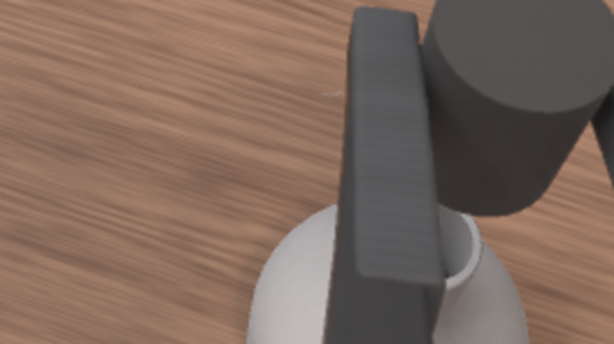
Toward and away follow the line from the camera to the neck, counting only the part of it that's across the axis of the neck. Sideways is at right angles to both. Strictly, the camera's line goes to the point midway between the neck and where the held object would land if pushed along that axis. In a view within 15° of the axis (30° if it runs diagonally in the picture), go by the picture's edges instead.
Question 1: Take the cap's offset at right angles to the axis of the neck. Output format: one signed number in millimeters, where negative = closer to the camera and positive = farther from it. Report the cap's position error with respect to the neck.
-1
